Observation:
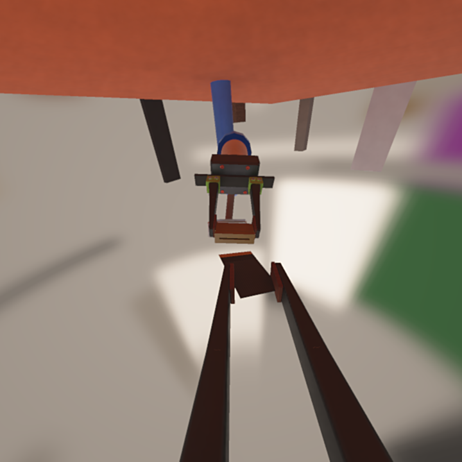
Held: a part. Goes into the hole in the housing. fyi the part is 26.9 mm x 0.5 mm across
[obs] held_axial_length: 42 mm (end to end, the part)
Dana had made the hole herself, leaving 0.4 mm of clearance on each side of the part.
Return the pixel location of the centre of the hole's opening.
[234, 238]
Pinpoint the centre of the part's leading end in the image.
[235, 252]
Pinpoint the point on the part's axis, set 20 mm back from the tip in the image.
[245, 269]
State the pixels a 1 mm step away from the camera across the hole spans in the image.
0.9
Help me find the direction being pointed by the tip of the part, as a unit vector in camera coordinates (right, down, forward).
[-0.34, -0.45, 0.83]
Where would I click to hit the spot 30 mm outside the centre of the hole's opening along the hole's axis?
[235, 259]
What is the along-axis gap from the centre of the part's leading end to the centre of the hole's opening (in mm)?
24
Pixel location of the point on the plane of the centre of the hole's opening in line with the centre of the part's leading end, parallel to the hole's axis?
[234, 236]
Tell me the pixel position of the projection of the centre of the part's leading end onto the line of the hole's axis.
[235, 255]
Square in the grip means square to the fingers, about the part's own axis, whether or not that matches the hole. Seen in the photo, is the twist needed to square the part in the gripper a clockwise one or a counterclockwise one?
It's a counterclockwise twist.
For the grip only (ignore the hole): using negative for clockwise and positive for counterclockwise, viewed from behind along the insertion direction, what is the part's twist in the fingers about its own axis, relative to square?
-11°
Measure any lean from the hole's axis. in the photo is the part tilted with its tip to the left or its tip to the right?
left
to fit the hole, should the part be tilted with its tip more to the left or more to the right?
right
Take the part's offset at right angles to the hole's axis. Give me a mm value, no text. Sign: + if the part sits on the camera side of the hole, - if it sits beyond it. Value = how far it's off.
2
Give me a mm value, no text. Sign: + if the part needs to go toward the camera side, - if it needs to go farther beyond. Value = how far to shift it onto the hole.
-2
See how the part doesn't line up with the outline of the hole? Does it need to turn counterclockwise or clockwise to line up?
counterclockwise
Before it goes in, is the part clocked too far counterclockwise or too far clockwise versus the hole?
clockwise
